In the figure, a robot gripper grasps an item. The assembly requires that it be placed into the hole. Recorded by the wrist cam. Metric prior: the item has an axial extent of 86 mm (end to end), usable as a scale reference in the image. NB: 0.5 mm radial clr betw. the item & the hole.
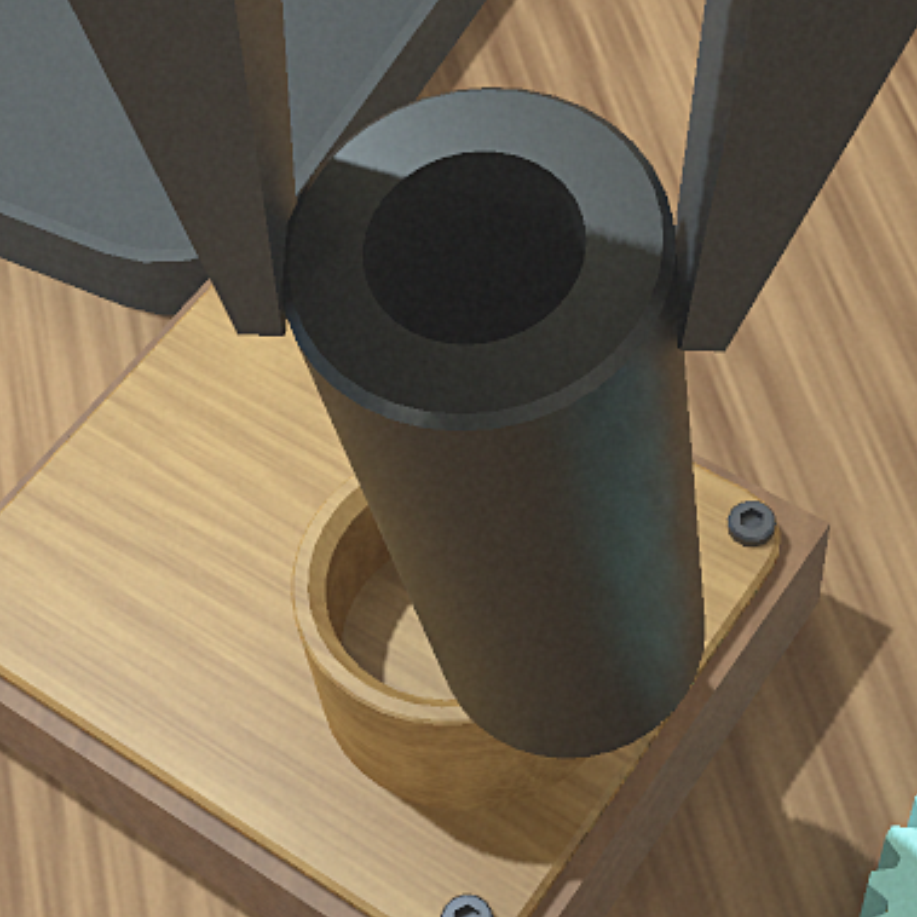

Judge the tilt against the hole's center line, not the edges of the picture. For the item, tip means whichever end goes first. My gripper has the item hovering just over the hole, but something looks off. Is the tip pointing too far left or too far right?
Too far right.
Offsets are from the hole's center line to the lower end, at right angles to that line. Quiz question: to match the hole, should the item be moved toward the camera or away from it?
Away from it
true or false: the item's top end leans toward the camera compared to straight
true
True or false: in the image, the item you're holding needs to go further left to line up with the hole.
True
